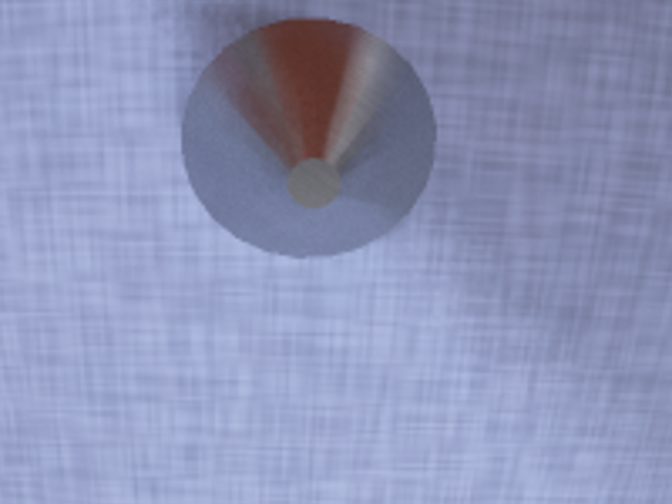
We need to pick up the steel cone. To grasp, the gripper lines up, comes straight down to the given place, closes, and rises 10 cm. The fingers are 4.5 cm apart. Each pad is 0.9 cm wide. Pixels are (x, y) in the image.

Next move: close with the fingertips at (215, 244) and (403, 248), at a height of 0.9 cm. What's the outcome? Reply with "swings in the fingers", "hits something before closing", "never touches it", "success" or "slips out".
slips out
